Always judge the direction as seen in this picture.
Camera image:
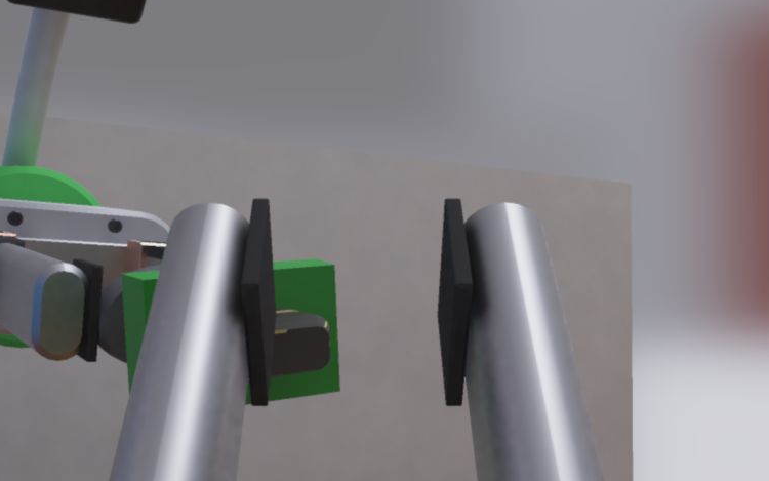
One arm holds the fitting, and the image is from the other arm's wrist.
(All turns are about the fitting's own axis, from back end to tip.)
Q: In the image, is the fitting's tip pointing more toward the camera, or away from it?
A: Toward
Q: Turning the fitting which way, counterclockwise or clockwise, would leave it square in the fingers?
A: Clockwise
